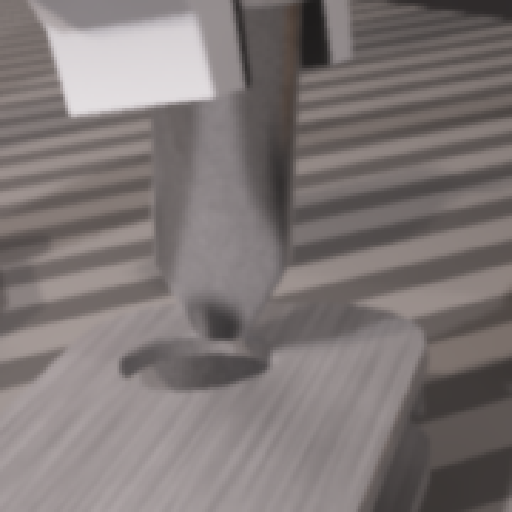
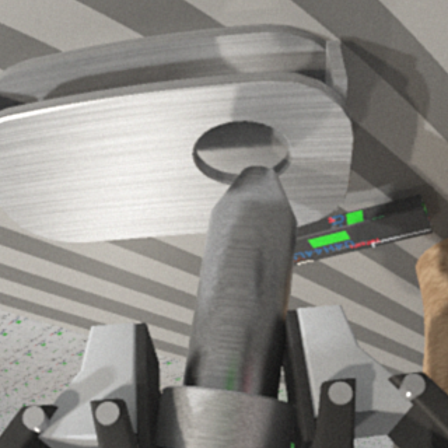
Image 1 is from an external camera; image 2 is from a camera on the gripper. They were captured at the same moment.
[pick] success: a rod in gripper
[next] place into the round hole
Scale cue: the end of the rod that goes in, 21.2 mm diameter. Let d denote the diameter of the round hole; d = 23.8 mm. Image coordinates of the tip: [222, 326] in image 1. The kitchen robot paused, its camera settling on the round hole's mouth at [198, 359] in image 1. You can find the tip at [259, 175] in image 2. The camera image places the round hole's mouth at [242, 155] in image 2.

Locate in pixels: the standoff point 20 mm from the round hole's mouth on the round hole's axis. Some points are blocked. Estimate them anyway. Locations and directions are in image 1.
[186, 236]
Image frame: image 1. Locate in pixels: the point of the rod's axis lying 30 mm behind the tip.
[223, 148]
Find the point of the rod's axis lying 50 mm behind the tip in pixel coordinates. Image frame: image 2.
[232, 375]
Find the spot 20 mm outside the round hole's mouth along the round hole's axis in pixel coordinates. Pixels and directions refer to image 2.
[243, 222]
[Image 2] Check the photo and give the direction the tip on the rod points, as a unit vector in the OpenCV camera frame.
[0.15, -0.96, 0.24]
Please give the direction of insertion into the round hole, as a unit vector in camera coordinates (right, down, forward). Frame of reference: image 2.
[0.02, -0.92, 0.39]
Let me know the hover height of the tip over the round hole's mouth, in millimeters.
4.1 mm
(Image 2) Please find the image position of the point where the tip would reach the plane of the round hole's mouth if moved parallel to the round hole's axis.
[259, 162]
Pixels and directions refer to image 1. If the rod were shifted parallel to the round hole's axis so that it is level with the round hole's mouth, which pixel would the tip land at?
[224, 350]
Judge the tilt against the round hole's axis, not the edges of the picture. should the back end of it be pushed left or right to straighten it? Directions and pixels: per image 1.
left
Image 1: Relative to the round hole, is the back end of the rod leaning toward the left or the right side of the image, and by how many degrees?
Toward the right side, 5 degrees
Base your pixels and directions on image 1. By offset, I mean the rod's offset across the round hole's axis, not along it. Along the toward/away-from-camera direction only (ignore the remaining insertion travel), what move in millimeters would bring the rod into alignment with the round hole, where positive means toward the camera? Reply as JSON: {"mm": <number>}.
{"mm": 2.6}
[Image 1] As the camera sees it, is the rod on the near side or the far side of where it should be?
the far side
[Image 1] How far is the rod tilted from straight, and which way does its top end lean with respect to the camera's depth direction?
10 degrees, top end toward the camera
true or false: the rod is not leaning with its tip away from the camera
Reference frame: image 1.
false
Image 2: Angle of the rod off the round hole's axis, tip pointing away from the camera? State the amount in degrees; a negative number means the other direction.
-8
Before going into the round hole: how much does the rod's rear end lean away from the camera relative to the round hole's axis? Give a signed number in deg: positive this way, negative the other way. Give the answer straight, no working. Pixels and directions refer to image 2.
+8
